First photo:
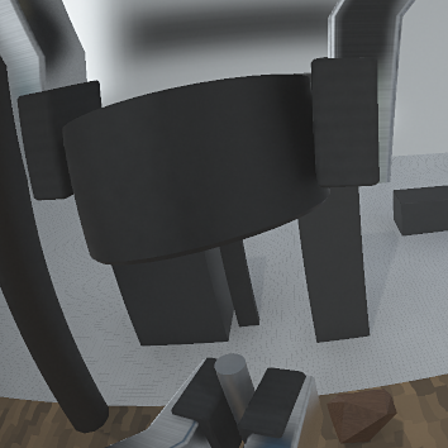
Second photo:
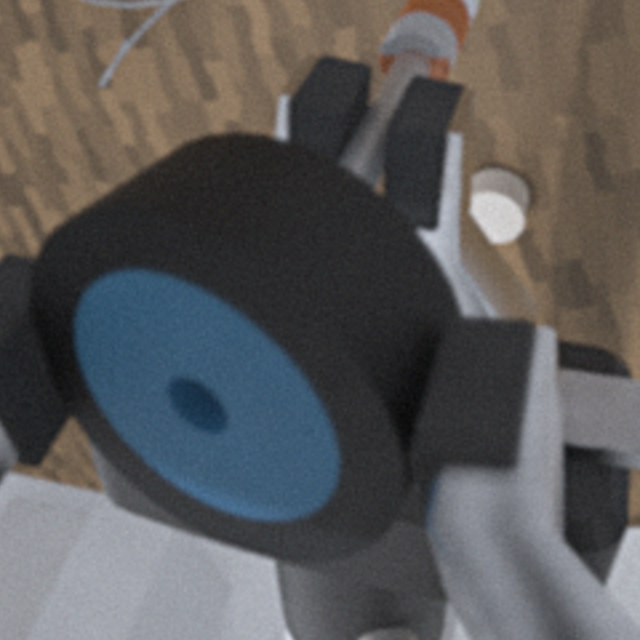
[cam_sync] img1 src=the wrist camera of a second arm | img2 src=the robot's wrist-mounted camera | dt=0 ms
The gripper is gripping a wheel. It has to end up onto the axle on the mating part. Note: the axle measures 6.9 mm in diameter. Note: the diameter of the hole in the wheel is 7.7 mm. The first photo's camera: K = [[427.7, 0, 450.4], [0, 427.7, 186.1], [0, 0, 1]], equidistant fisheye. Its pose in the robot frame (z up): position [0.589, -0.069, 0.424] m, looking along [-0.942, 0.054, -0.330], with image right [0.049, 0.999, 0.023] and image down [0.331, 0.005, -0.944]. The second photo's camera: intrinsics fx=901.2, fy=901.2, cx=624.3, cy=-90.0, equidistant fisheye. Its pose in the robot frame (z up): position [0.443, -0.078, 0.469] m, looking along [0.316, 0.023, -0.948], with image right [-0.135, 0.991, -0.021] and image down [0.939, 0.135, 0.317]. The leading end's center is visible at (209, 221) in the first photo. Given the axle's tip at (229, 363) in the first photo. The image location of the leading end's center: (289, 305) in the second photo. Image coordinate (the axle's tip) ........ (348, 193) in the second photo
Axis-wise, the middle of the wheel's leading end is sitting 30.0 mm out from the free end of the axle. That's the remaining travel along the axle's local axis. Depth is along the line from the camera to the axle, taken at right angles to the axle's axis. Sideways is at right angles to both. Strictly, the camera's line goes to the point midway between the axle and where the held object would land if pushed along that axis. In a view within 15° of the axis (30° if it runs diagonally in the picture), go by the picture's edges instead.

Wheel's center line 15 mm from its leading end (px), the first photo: (191, 140)
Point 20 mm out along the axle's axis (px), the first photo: (205, 280)
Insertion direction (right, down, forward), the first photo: [-0.02, 0.95, 0.31]
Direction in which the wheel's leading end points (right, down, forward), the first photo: [0.15, 0.97, 0.19]
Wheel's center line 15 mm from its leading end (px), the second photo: (227, 373)
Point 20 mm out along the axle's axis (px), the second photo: (308, 277)
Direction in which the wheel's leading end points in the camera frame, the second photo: [0.16, -0.15, 0.98]
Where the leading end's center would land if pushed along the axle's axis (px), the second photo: (354, 172)
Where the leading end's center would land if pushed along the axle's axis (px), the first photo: (240, 351)
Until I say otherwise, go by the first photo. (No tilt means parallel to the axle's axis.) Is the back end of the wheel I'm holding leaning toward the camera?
No.
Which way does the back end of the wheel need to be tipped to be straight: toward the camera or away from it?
The back end needs to be tipped toward the camera.
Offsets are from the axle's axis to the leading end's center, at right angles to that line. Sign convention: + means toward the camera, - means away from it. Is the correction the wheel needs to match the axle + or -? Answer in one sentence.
The correction is +.
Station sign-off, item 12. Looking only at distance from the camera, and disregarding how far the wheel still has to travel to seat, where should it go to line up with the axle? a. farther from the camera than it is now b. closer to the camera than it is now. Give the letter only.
b
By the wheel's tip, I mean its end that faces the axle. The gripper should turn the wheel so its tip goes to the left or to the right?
So the tip goes to the left.
